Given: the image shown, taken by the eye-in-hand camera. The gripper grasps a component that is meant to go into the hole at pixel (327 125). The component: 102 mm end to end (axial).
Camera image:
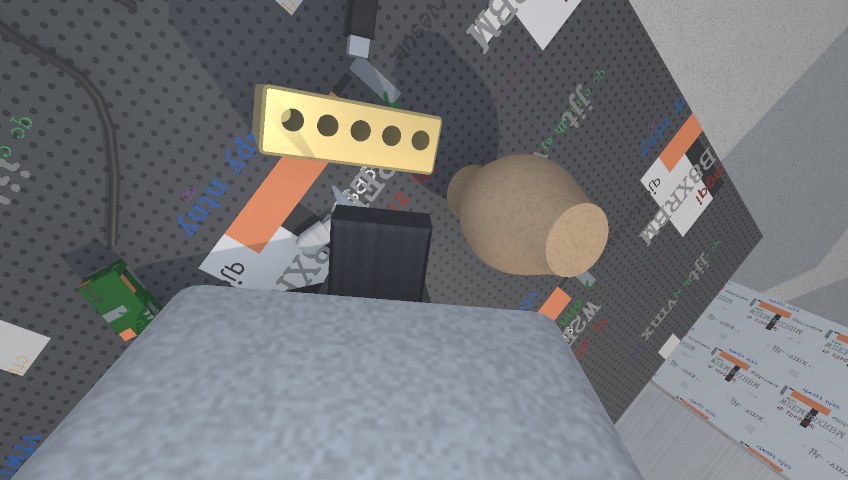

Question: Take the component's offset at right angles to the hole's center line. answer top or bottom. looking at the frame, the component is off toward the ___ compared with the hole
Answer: bottom
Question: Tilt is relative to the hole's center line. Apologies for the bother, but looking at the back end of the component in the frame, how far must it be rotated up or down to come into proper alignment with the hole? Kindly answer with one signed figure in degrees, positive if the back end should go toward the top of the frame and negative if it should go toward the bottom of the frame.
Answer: +6°
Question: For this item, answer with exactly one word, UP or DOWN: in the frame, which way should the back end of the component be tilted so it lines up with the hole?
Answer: UP
